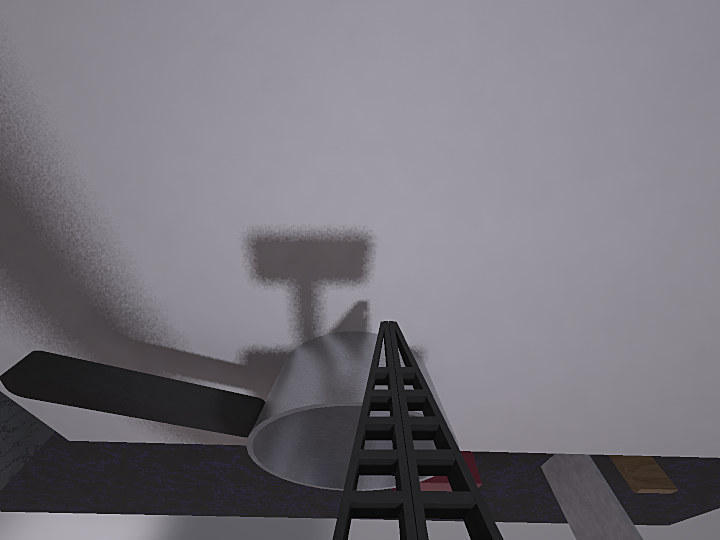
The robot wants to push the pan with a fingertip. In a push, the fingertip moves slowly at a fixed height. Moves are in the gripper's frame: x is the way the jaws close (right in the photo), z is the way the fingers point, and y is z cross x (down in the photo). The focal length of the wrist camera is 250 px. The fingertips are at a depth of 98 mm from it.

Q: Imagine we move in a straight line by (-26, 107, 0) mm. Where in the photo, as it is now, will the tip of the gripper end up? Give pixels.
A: (338, 443)

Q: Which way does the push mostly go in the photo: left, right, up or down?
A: down

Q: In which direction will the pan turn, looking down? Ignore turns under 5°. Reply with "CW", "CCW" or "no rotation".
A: no rotation
